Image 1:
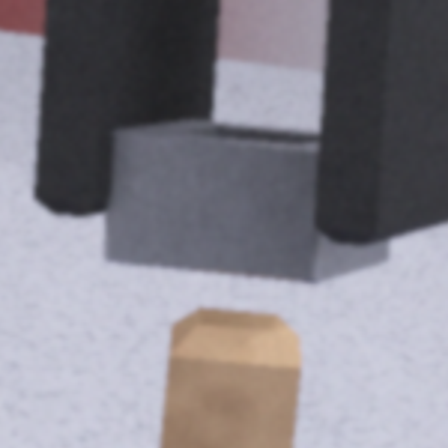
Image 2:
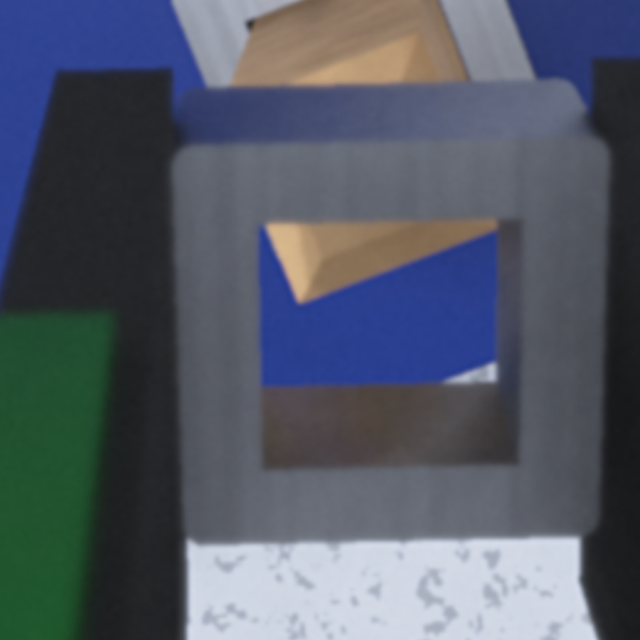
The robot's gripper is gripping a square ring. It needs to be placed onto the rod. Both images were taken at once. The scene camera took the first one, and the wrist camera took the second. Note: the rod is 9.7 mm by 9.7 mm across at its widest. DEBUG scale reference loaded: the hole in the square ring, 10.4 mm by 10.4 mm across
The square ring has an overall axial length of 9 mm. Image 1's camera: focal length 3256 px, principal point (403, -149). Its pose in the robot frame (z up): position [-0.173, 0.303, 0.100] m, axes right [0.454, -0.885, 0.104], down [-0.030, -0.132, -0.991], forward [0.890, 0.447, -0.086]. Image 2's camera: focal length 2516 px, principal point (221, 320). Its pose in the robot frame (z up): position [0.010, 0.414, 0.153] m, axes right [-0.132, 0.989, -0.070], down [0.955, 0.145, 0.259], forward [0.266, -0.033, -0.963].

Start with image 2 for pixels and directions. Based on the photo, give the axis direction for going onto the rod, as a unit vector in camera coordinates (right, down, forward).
[0.07, -0.26, 0.96]
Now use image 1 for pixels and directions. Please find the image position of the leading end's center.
(248, 262)
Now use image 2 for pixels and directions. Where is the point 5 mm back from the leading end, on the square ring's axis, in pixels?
(384, 309)
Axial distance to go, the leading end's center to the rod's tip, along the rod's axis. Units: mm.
3.5 mm
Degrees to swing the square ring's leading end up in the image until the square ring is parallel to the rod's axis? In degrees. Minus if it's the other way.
-4
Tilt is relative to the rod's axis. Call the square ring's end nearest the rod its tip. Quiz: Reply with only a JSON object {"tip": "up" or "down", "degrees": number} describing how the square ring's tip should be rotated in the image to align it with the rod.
{"tip": "down", "degrees": 4}
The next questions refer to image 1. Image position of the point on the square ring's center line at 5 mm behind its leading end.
(252, 195)
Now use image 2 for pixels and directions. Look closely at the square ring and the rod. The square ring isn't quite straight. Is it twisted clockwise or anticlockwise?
clockwise
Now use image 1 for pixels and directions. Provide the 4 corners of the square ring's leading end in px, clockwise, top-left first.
(98, 262), (185, 241), (392, 262), (317, 285)
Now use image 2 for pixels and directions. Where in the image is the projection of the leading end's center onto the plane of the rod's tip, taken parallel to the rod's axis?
(377, 253)
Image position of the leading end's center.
(377, 272)
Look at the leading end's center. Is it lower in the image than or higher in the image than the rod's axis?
lower
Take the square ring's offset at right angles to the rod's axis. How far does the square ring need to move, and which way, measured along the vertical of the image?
3.4 mm toward the top
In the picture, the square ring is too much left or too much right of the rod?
Too much right
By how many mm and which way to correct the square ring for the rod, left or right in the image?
0.9 mm left
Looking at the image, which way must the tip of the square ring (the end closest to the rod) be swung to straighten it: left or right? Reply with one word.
right
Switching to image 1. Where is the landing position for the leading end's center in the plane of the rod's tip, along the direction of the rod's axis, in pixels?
(243, 308)
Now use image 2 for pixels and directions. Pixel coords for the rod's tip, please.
(358, 178)
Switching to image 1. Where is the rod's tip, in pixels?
(238, 319)
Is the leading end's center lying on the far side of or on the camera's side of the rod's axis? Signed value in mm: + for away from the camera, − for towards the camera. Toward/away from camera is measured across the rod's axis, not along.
3.5
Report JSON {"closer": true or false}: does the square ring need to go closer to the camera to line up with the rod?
{"closer": true}
